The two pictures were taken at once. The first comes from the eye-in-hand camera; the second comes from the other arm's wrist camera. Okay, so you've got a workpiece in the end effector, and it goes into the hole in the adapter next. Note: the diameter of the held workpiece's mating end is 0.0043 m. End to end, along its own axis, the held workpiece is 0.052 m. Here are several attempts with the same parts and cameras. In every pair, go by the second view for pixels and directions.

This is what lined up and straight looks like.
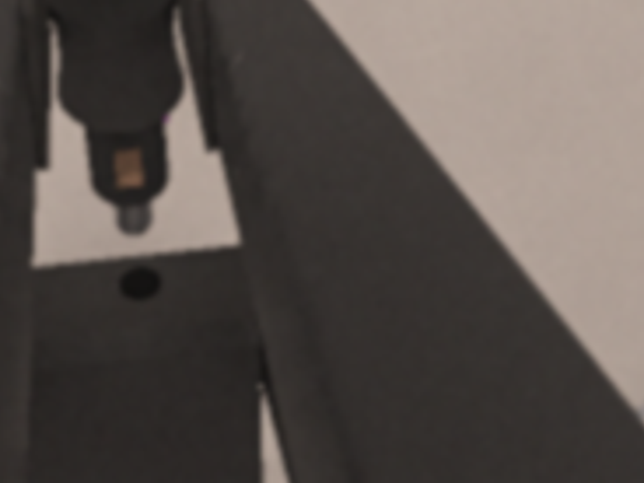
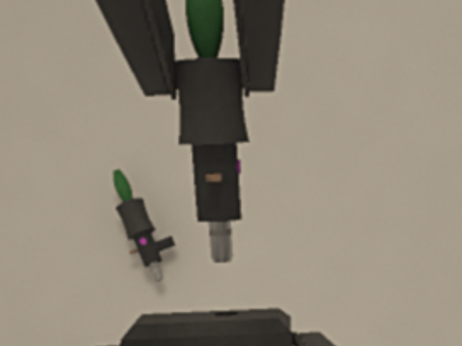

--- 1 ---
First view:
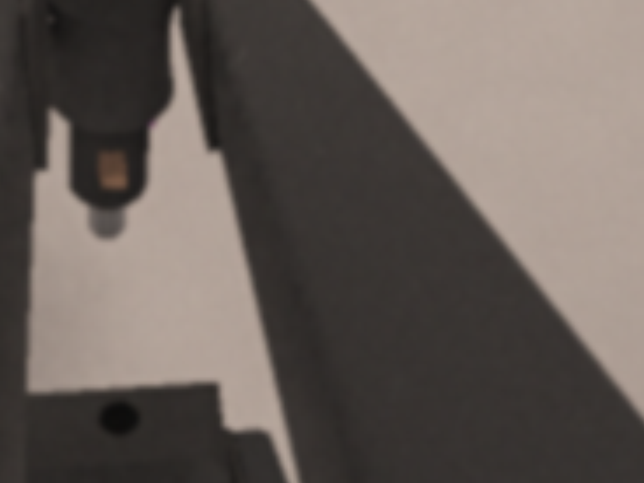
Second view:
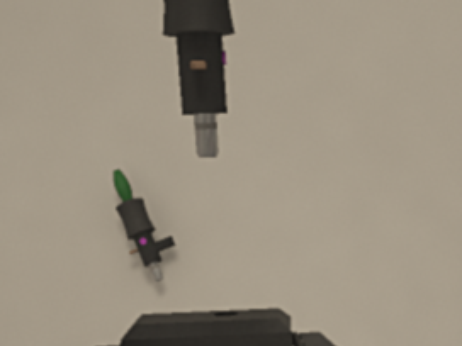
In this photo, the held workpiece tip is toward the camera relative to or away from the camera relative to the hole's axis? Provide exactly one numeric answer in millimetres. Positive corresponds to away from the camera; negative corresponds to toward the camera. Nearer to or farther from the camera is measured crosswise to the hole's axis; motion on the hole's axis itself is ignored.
4.2

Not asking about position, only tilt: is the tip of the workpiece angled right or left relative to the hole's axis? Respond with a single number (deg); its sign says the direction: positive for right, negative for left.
0.0

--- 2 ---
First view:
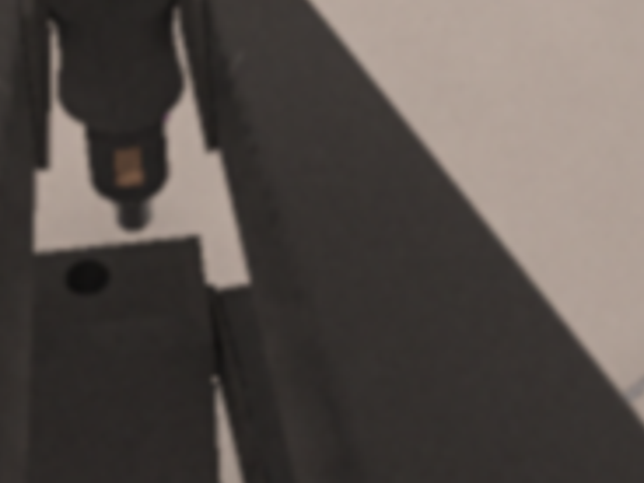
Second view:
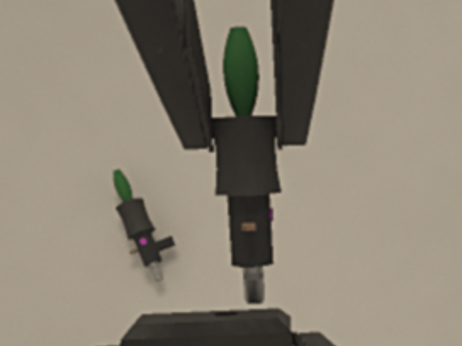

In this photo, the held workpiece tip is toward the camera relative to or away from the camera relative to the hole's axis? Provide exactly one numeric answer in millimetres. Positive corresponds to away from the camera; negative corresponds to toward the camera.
6.1

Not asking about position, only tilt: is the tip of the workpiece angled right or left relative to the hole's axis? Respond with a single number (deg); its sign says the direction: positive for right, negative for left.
0.0
